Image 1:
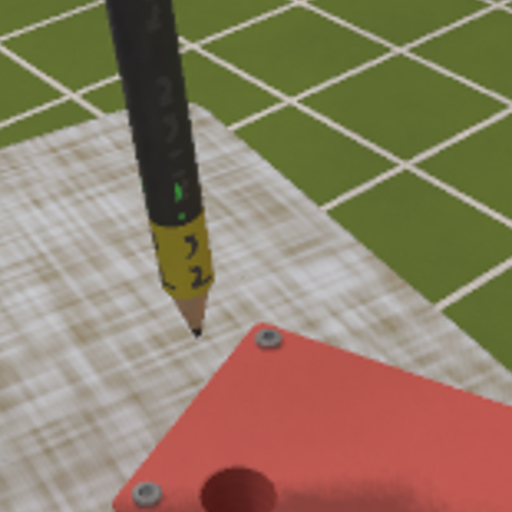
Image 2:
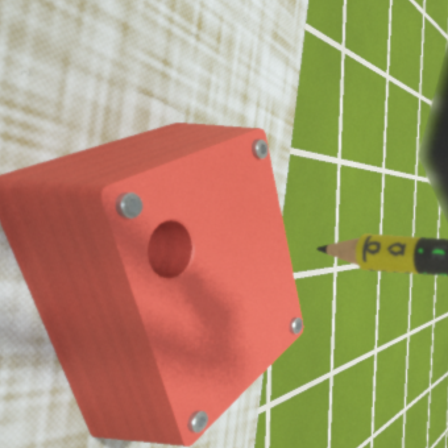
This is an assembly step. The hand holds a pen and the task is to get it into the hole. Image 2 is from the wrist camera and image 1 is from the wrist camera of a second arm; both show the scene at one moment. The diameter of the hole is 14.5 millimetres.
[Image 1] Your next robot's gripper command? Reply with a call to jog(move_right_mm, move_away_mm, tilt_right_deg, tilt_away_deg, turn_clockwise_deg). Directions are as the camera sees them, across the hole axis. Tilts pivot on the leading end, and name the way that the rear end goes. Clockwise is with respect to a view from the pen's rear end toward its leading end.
jog(6.5, 0.5, 6, 3, 0)

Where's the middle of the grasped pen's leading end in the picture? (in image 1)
(197, 336)

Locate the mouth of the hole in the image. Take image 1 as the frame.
(238, 494)

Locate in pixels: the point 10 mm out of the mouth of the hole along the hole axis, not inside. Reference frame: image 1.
(238, 458)

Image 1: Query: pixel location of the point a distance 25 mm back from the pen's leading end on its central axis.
(176, 214)

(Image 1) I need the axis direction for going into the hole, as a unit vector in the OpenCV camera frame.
[0.03, 0.72, 0.70]

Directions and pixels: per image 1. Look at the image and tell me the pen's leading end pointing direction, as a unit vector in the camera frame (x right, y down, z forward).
[0.13, 0.68, 0.73]

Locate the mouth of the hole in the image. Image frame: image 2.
(172, 249)

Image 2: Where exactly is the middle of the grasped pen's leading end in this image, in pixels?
(318, 248)

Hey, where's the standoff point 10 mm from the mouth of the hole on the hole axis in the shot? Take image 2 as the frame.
(211, 252)

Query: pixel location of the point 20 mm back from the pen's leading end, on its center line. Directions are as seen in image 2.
(397, 254)

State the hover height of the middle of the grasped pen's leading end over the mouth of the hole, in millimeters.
40.0

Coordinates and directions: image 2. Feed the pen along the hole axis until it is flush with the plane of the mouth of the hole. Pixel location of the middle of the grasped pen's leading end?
(155, 235)

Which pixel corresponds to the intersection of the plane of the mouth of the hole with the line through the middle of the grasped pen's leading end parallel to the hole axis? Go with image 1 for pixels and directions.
(204, 497)

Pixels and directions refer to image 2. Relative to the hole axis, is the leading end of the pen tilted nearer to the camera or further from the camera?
further
